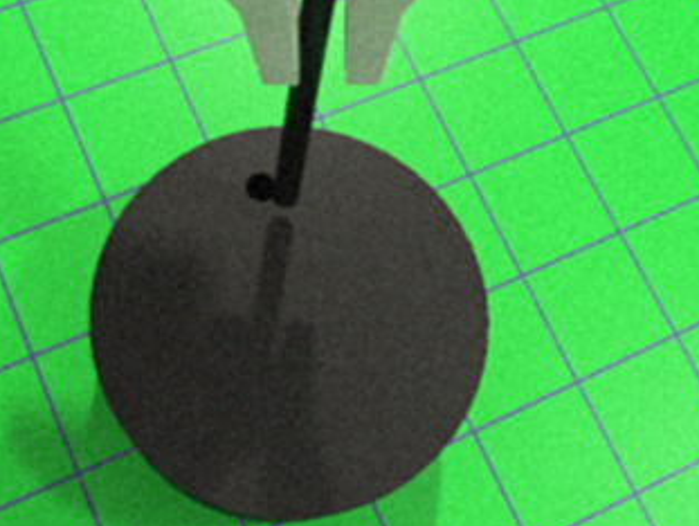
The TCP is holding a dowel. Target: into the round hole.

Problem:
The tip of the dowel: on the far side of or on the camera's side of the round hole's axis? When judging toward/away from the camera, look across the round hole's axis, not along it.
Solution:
Camera's side
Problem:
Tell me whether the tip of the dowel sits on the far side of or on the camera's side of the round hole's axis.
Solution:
Camera's side
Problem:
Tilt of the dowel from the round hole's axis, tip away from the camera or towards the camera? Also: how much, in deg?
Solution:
12 deg towards
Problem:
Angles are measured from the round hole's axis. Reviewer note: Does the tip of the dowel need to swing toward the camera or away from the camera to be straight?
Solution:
The tip needs to swing 12° away from the camera.
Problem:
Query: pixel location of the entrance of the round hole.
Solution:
(261, 187)
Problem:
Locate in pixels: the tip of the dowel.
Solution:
(285, 197)
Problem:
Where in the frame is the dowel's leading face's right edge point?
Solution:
(298, 200)
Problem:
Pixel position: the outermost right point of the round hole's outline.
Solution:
(276, 189)
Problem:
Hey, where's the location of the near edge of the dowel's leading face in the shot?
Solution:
(283, 209)
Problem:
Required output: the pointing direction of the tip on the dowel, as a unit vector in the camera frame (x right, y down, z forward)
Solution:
[-0.12, 0.48, 0.87]
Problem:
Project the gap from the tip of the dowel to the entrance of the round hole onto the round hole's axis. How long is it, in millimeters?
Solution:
5.4 mm
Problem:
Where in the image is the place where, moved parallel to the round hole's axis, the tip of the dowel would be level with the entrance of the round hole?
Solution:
(283, 207)
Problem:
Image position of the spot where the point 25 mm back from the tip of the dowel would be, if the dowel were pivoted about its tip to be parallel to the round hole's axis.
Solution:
(296, 145)
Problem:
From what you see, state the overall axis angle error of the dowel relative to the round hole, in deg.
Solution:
12
